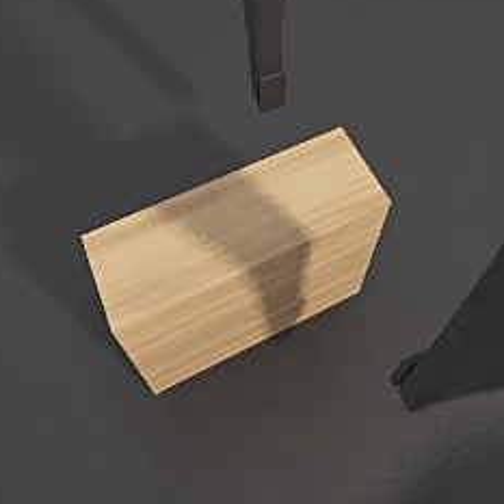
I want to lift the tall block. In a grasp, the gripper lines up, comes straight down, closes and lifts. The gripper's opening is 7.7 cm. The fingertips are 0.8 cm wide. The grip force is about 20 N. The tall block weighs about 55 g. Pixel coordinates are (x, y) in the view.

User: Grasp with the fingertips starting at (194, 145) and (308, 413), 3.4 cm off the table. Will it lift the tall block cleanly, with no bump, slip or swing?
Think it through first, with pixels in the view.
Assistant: Way in: clear.
The fingers overlap it by 2.7 cm from their tips.
Width at the pads: 2.2 cm
Once gripped, the pads press on it head-on.
Weight: about 55 g
Center of mass: (242, 268), 0.1 cm horizontally from the middle of where it's gripped
The pads can hold that.
Answer: Yes
